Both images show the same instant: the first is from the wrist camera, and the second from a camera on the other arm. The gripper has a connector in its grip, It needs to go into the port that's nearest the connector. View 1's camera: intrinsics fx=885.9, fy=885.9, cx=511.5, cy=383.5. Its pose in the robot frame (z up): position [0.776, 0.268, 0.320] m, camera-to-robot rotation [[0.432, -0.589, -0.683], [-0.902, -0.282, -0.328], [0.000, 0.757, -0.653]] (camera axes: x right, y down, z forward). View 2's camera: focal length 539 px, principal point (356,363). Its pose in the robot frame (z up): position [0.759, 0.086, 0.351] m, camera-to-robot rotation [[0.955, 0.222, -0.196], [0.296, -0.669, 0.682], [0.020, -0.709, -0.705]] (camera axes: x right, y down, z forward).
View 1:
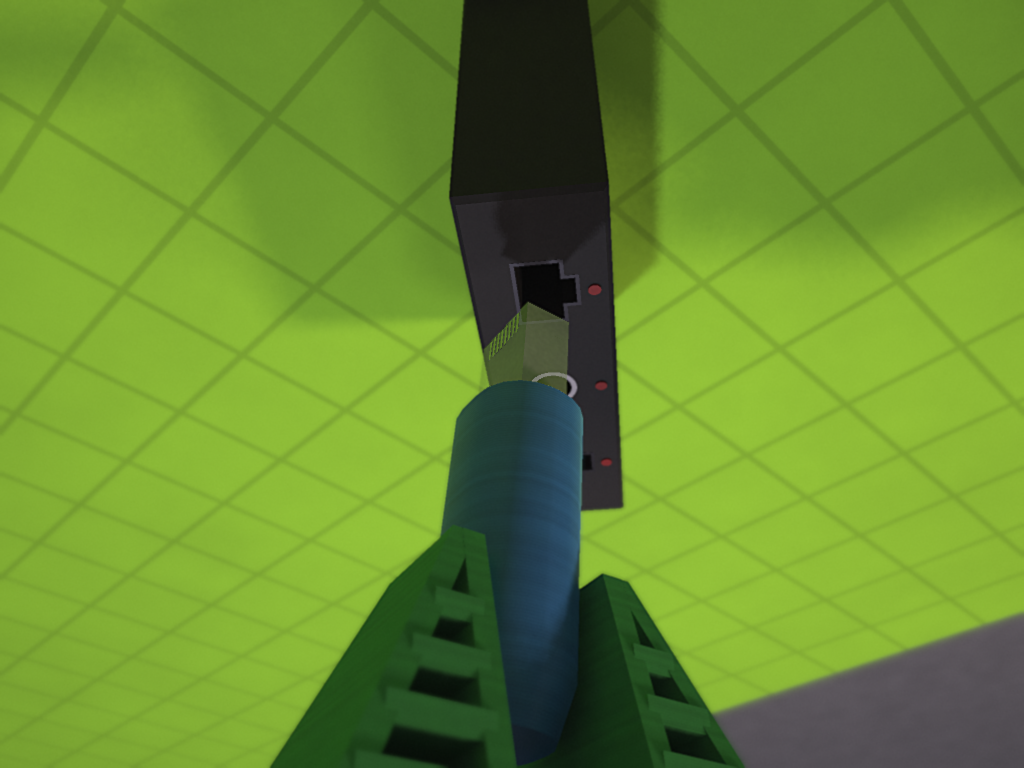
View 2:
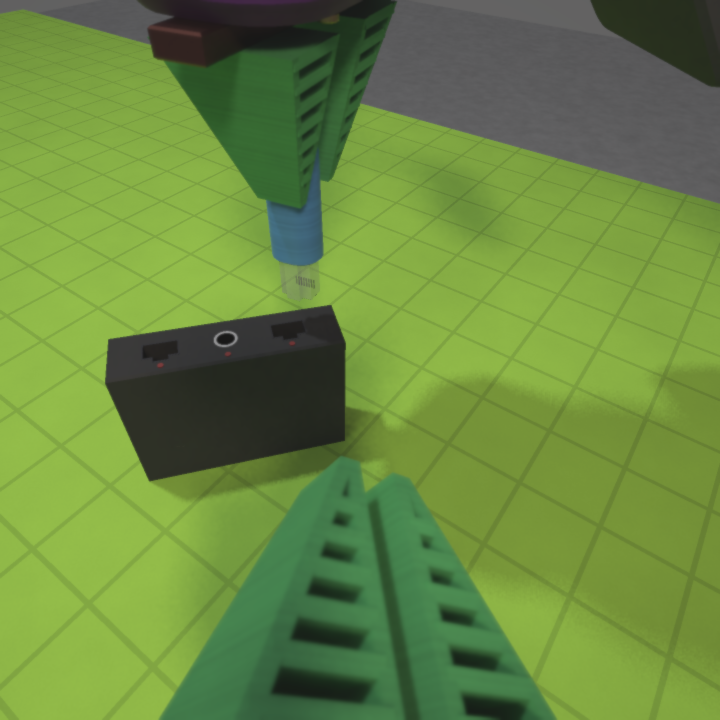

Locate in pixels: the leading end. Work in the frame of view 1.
(525,334)
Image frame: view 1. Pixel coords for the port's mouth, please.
(540,293)
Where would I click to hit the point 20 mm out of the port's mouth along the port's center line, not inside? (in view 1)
(543,391)
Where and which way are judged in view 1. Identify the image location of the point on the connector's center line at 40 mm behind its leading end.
(504,600)
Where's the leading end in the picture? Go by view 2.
(301,292)
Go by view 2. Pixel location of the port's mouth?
(288,328)
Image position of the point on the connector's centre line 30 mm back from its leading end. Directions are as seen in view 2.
(294,212)
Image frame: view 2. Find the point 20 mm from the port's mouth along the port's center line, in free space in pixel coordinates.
(284,284)
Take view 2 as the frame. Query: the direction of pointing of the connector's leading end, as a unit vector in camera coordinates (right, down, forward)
[0.00, 0.75, 0.66]
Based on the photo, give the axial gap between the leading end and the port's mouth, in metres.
0.0145 m
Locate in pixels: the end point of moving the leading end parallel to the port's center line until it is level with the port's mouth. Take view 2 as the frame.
(303,323)
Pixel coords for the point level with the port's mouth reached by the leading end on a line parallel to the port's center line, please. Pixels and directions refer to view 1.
(524,264)
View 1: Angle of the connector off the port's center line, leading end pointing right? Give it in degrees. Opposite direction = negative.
+4
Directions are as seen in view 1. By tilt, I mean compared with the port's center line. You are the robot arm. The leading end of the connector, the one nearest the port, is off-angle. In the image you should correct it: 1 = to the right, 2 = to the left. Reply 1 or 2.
2
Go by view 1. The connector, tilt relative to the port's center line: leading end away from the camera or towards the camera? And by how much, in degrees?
towards, 1°
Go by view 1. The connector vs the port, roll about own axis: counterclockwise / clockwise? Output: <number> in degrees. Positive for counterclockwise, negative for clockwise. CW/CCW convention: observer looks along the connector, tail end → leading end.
-39
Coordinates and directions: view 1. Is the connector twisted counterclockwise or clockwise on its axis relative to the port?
clockwise
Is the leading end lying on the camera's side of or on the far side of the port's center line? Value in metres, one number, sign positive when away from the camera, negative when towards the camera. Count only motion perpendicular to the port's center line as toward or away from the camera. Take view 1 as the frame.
-0.0059
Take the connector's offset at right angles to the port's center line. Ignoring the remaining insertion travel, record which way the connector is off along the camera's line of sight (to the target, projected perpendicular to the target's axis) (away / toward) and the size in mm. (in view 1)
Toward, 5.9 mm
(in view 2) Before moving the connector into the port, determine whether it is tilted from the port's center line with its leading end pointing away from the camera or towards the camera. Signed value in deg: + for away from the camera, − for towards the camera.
-4
